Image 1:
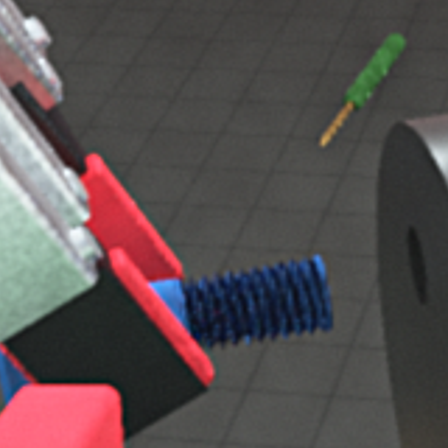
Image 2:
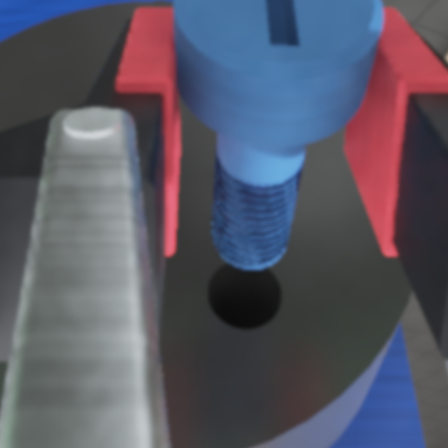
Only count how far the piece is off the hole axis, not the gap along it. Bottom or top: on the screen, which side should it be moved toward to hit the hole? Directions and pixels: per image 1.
top

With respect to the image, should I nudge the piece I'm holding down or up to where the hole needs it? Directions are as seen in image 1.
up

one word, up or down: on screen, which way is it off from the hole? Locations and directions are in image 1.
down

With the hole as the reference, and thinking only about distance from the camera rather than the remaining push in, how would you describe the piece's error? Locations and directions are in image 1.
Further from the camera than the target
